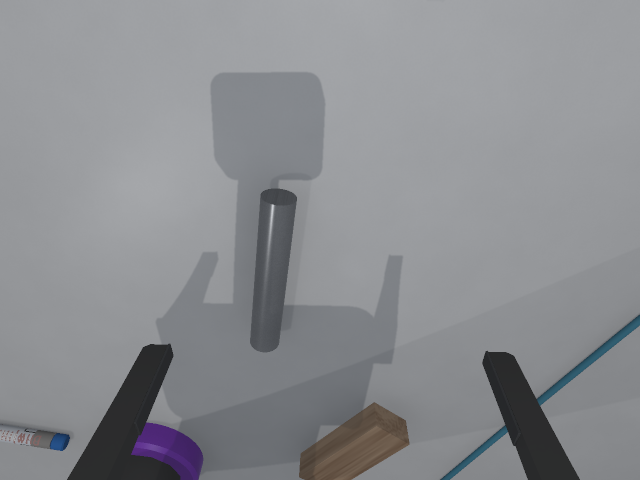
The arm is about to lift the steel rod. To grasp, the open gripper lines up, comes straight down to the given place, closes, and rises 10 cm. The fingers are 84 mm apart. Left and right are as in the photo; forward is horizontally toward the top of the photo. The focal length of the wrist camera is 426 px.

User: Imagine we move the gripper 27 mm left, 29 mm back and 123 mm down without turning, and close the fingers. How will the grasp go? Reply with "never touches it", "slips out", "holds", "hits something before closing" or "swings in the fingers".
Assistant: holds

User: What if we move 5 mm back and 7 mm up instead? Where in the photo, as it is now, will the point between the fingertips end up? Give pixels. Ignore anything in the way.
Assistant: (326, 384)

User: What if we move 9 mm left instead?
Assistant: (294, 352)

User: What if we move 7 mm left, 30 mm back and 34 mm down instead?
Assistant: (309, 340)

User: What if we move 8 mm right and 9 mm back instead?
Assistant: (354, 376)

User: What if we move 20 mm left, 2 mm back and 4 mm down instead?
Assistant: (254, 345)

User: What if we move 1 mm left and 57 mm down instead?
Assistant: (326, 240)

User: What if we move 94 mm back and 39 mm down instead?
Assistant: (326, 430)

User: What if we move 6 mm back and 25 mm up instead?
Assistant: (325, 455)
